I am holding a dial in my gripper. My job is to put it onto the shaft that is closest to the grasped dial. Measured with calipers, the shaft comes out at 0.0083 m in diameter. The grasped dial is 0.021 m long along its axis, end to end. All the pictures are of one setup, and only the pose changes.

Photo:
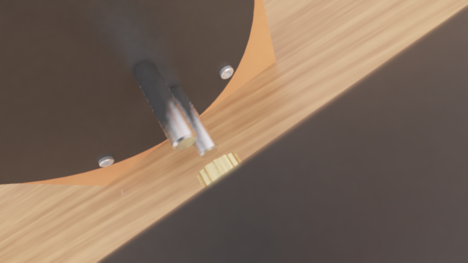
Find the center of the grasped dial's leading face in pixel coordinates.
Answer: (217, 166)
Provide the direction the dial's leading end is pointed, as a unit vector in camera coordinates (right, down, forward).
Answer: [-0.52, -0.78, 0.35]

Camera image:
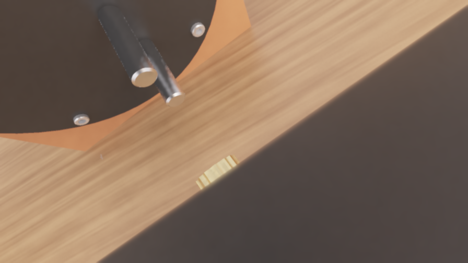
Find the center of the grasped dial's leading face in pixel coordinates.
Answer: (215, 168)
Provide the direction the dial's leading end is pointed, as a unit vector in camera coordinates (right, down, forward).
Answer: [-0.60, -0.77, 0.22]

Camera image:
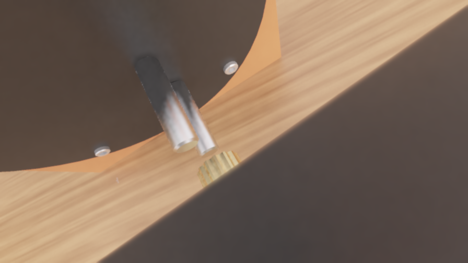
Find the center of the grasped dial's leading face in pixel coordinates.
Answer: (218, 165)
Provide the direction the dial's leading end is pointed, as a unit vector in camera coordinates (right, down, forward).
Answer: [-0.46, -0.73, 0.50]

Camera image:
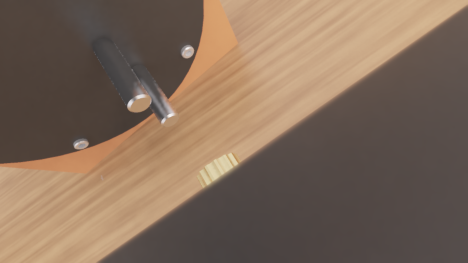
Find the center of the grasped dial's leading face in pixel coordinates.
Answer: (217, 166)
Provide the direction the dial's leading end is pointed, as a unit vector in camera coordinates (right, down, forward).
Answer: [-0.52, -0.78, 0.35]

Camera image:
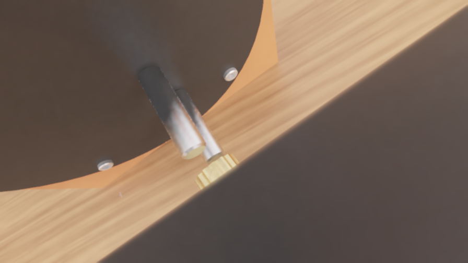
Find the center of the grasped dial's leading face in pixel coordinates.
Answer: (214, 168)
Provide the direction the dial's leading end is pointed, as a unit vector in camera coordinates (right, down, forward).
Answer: [-0.60, -0.74, 0.31]

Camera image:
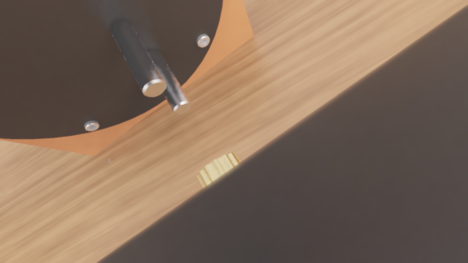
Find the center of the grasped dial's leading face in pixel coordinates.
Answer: (217, 166)
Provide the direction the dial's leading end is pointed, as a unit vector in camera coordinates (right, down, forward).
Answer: [-0.52, -0.78, 0.35]

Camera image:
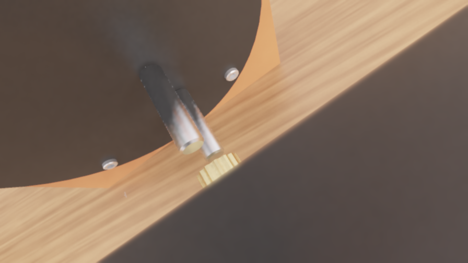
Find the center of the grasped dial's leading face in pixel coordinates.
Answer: (217, 166)
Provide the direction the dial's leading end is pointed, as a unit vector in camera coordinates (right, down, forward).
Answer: [-0.52, -0.78, 0.35]
